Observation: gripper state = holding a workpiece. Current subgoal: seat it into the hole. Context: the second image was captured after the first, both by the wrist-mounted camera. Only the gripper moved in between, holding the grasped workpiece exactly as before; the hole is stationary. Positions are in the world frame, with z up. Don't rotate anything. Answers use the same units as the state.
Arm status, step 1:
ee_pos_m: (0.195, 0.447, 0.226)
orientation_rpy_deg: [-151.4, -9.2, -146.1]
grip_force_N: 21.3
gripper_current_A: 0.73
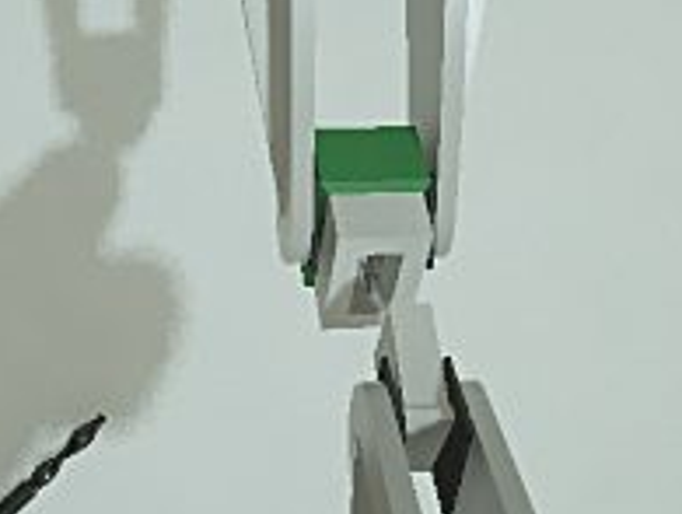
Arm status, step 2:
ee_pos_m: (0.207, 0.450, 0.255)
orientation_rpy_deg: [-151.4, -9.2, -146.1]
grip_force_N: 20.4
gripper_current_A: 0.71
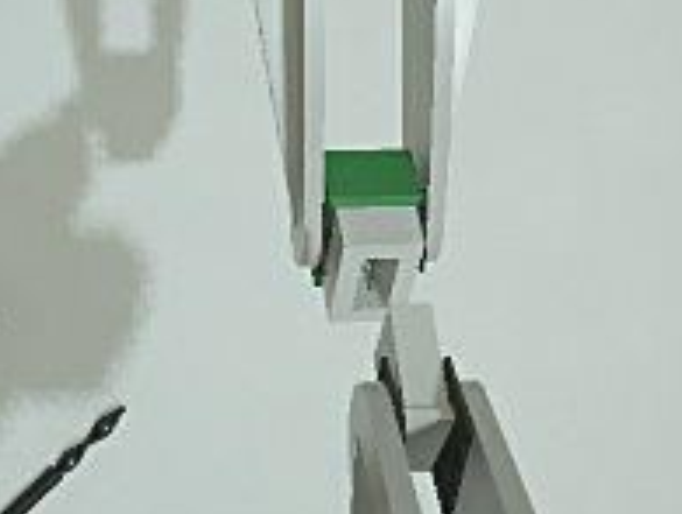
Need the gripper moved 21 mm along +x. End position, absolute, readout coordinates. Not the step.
(0.228, 0.450, 0.255)

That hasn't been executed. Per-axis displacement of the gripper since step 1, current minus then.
(0.012, 0.003, 0.029)
